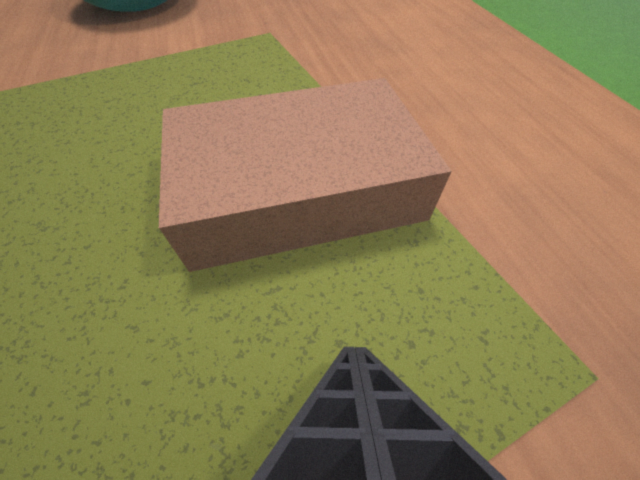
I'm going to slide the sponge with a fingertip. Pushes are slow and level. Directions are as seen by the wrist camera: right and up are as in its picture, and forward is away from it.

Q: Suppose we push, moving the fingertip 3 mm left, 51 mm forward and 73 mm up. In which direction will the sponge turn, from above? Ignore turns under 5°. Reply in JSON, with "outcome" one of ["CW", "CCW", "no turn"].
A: {"outcome": "CCW"}

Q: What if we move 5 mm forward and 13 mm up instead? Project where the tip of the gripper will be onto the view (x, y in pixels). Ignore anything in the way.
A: [352, 315]
